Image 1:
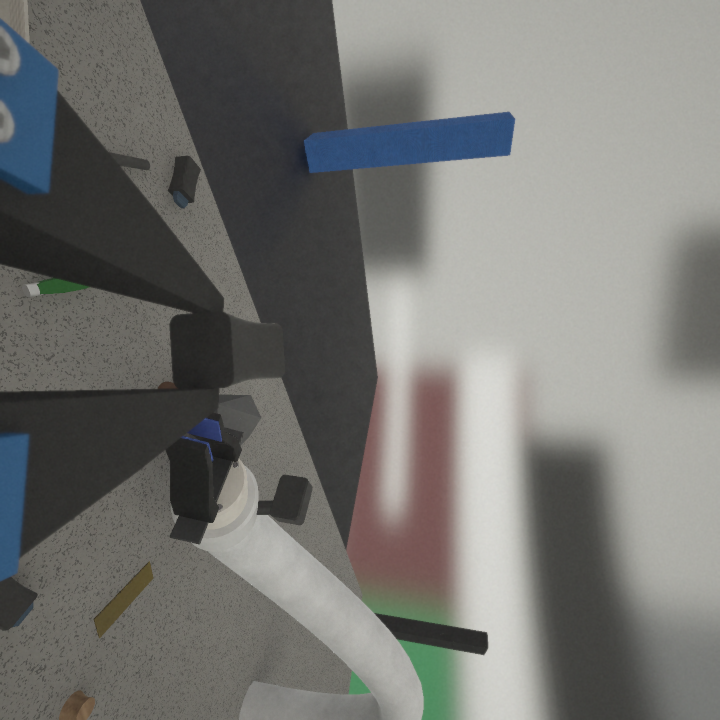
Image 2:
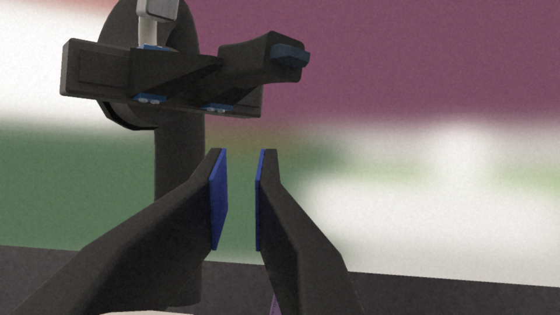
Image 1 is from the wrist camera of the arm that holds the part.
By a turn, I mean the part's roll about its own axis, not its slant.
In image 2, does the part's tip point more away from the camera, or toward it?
Toward
